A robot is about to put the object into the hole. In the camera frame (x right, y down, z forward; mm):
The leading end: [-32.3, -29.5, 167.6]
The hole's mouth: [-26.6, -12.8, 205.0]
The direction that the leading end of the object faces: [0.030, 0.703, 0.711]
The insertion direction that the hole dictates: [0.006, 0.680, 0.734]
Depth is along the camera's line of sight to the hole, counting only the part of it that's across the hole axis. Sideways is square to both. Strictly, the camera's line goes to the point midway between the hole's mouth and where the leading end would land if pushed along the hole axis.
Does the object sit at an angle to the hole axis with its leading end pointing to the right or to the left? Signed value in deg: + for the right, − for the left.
1

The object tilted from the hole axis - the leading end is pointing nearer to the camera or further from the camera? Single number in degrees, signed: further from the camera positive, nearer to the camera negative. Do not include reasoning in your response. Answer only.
-2

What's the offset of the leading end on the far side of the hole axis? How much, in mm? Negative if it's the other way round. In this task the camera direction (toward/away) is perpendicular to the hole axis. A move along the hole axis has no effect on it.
-11.8

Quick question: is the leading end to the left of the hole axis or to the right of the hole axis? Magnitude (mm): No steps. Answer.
Left, 8.1 mm
